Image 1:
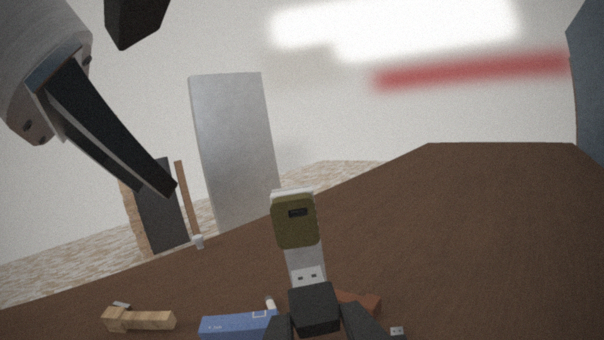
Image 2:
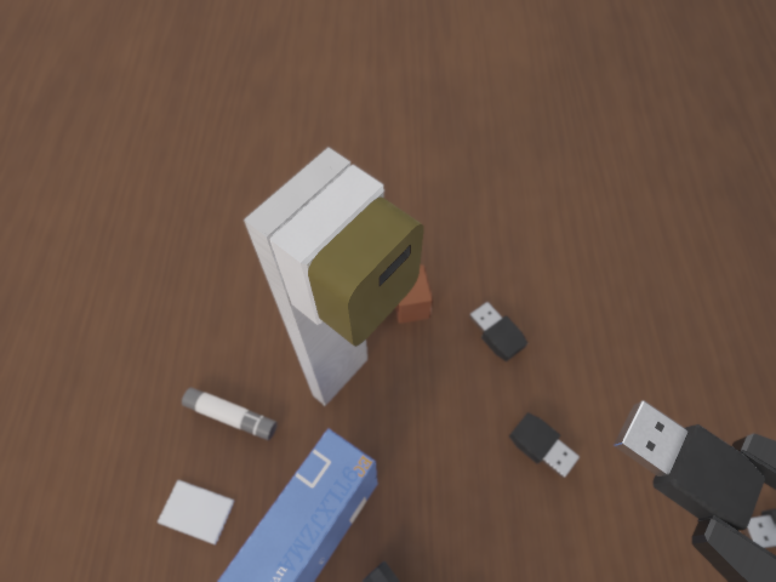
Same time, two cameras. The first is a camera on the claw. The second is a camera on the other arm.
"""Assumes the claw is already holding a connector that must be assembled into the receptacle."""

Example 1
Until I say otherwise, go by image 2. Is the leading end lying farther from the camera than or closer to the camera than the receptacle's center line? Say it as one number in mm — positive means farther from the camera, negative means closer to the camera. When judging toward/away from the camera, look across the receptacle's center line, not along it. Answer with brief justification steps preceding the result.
Image 2: leading end at (628, 422), receptacle at (395, 265)
Image 1: leading end at (305, 271), receptacle at (297, 212)
Let g be the gap along the axis, d the offset away from image 2's camera, and s the offset downward in image 2
s ≈ -2.0 mm
In image 2 it looks 65.3 mm out along the axis: 0.95 g + 0.31 d = 65.3
In image 1 it looks 24.6 mm out along the axis: 0.35 g + 0.77 d + 0.52 s = 24.6
Solving: g = 67.9 mm, d = 2.4 mm
Answer: 2.4

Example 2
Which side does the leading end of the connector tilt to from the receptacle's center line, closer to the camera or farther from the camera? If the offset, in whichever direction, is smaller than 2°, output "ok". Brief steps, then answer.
If it were straight, the connector would be seen about 99° from end-on
It's seen about 108° from end-on
Its rear end leans 108 - 99 = 9° farther from the camera, so its leading end points closer to the camera
Answer: Closer

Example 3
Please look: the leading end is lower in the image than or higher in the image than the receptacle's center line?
Higher

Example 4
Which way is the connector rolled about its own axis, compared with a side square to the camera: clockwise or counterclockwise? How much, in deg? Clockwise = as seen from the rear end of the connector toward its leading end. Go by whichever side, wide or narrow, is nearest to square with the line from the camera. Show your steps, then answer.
Across its leading end, its midline runs from (617, 444) to (638, 402)
Square to the camera, that would run from (613, 443) to (643, 401)
So it's rolled about 26° clockwise
Answer: 26° clockwise

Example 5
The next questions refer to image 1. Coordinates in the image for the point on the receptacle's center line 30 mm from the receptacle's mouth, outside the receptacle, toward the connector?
(298, 231)

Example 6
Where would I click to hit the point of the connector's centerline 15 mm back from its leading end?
(311, 297)

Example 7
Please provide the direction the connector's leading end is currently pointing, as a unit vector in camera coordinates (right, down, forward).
[-0.13, -0.29, 0.95]

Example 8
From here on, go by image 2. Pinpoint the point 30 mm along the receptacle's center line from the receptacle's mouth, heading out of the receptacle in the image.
(487, 332)

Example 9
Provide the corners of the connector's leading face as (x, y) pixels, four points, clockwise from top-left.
(633, 404), (643, 400), (622, 442), (612, 445)

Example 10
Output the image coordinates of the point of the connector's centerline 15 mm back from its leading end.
(685, 462)

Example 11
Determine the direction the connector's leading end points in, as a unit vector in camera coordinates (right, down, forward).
[-0.81, -0.57, 0.15]

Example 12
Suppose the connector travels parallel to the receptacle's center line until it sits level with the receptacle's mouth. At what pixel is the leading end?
(401, 261)

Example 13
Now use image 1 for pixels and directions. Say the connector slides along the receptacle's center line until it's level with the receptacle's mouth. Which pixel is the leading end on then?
(302, 213)

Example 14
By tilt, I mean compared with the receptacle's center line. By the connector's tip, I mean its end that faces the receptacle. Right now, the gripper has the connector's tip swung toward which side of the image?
Left

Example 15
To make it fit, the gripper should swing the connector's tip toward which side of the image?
Right

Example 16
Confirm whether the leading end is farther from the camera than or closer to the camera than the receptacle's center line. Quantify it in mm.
0.8 mm farther
